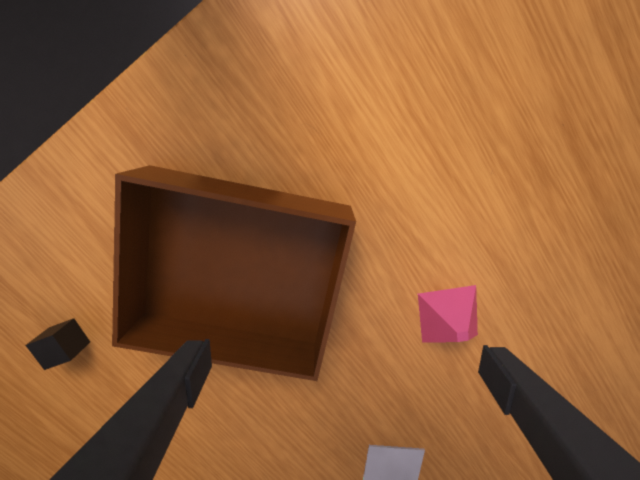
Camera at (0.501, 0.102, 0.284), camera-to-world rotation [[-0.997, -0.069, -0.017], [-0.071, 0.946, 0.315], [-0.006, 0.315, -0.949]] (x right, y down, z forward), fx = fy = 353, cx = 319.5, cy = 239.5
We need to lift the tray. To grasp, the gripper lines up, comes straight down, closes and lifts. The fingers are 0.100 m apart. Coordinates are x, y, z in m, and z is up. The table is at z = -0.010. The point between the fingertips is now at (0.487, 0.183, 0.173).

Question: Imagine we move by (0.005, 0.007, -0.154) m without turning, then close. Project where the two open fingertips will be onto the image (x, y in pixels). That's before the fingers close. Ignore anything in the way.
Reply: (263, 239) and (389, 241)

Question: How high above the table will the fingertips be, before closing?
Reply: 0.029 m

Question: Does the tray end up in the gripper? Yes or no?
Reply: Yes

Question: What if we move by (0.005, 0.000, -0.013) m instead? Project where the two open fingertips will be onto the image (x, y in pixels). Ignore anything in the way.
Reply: (208, 332) and (454, 337)

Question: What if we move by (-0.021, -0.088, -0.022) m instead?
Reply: (281, 108) and (564, 114)

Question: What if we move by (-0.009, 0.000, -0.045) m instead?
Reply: (257, 297) and (460, 302)

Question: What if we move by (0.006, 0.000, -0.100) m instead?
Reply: (249, 255) and (404, 258)

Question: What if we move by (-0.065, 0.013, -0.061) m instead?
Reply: (363, 311) and (544, 315)

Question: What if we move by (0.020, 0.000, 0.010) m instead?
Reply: (143, 367) and (434, 373)

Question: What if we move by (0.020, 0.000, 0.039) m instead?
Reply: (91, 440) and (469, 448)

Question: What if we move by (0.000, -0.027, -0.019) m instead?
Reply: (223, 265) and (474, 270)
